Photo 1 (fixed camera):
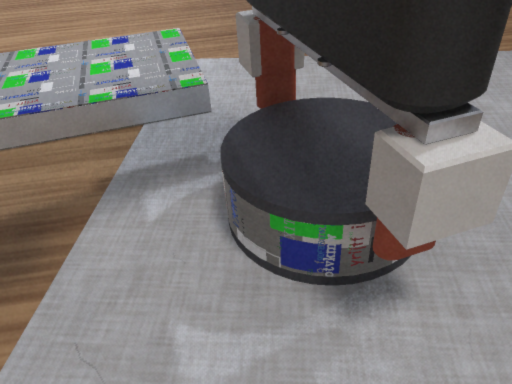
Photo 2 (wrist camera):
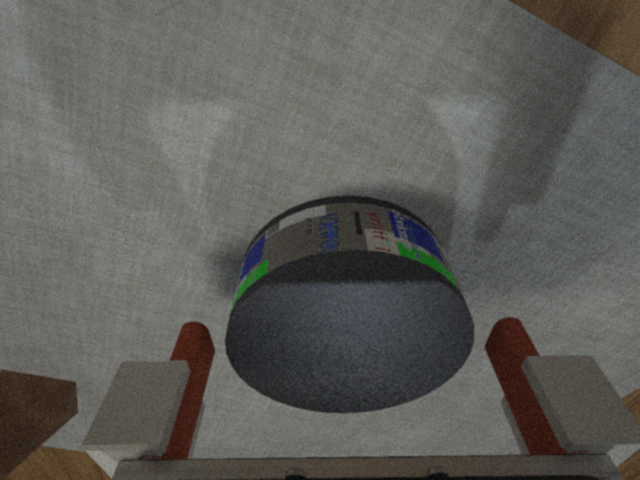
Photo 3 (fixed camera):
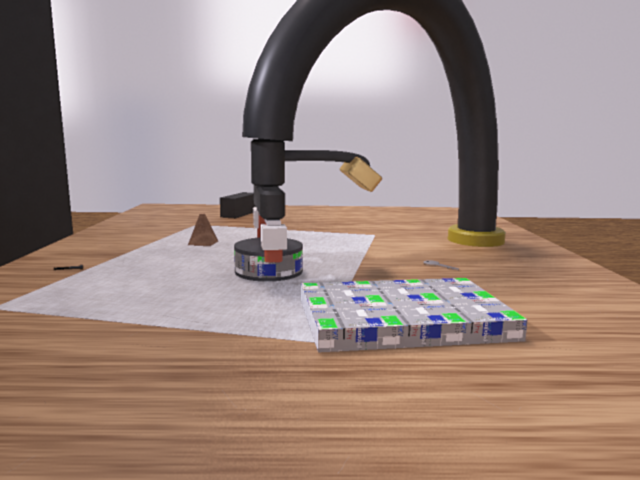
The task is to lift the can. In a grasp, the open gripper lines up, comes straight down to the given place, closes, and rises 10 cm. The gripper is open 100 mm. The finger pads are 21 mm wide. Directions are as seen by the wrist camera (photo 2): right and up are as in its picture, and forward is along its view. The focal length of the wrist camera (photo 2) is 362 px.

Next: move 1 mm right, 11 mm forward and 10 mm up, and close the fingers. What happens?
It's held firmly, and lifts cleanly.

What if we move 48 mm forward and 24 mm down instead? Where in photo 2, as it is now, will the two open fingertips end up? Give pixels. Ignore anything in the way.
(241, 360) and (443, 358)
